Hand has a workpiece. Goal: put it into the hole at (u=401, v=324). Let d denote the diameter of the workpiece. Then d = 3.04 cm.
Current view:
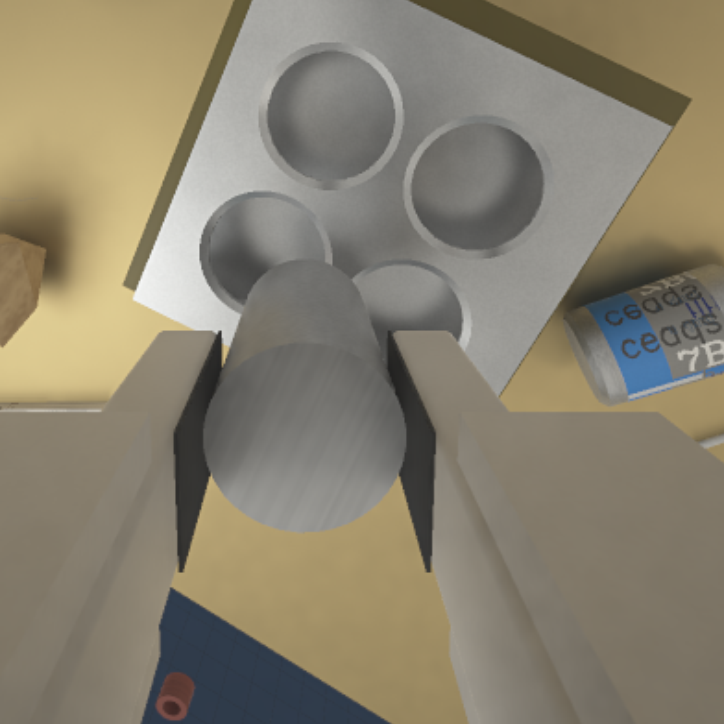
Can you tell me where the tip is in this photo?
(304, 318)
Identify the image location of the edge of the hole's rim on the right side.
(462, 333)
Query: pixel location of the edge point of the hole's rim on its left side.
(341, 315)
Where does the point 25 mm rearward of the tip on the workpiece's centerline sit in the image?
(304, 355)
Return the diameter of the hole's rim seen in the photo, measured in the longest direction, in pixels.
122
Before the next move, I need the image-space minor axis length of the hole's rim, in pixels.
112
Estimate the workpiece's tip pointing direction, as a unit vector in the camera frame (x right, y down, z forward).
[0.00, -0.15, 0.99]
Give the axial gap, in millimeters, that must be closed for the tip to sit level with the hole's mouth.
13.6 mm
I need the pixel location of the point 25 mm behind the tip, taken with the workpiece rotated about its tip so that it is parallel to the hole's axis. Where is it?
(288, 365)
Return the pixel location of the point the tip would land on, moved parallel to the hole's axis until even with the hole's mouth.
(311, 299)
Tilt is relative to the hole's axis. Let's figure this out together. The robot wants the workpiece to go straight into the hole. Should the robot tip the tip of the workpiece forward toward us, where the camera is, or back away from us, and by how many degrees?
Forward toward us, 7 degrees.
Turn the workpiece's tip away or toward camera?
toward
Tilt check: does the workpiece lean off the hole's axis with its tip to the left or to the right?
left
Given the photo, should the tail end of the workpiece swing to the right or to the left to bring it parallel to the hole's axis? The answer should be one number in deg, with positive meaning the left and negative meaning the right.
7
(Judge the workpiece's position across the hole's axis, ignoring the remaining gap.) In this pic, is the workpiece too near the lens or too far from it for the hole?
Too near
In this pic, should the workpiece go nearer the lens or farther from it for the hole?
Farther
